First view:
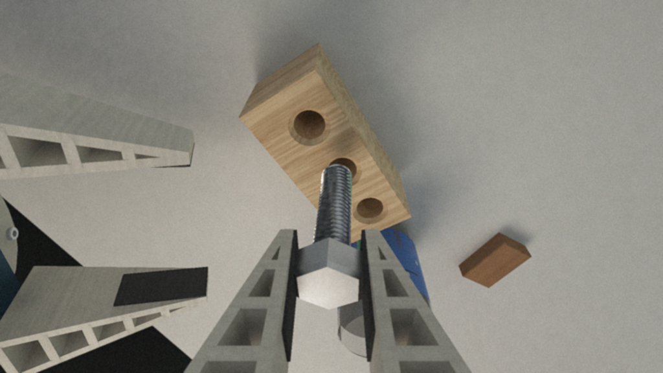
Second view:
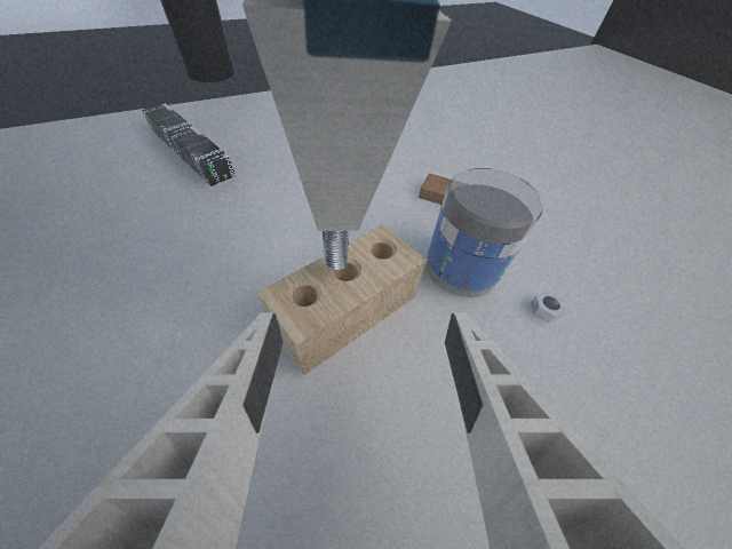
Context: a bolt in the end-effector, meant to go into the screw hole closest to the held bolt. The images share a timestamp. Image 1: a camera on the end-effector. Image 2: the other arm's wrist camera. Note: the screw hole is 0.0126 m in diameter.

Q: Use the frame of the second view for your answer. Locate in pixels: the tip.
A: [335, 261]
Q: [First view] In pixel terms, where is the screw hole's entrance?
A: [342, 172]
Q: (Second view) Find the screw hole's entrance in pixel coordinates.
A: [345, 269]
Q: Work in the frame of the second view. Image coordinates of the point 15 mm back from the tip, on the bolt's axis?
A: [335, 240]
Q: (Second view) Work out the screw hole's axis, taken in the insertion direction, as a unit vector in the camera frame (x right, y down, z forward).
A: [-0.05, 0.62, 0.79]
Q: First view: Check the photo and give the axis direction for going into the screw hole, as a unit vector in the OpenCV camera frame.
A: [0.00, -0.59, 0.81]
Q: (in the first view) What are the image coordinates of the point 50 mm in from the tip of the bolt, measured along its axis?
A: [328, 281]
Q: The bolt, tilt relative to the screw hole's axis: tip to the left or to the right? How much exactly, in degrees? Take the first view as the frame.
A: right, 3°
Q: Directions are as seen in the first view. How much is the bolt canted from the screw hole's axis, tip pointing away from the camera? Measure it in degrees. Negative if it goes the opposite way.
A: -1
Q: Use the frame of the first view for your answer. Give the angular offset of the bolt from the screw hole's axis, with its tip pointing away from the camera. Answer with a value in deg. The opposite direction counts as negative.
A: -1
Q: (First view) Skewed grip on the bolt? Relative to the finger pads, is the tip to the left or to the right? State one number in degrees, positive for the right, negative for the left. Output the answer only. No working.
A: 3
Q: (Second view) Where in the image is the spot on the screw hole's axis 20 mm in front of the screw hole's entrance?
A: [345, 242]
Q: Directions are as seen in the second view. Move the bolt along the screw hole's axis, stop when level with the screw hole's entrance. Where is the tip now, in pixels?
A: [336, 273]
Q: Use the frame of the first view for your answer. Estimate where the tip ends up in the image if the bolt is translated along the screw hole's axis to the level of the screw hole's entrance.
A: [337, 162]
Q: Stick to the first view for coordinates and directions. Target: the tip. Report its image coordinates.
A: [337, 175]
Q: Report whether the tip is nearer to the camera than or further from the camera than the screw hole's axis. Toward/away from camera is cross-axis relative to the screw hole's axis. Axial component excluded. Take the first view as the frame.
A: nearer
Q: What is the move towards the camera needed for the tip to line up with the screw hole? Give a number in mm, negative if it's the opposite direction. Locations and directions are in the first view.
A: -5.1
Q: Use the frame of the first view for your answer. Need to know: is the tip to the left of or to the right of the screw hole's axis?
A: left
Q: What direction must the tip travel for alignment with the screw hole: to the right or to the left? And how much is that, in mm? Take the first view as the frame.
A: right, 2.1 mm
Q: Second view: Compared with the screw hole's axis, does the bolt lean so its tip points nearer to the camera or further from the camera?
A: further
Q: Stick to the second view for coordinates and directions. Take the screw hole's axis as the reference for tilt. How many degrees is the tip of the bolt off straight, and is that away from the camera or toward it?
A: 3°, away from the camera
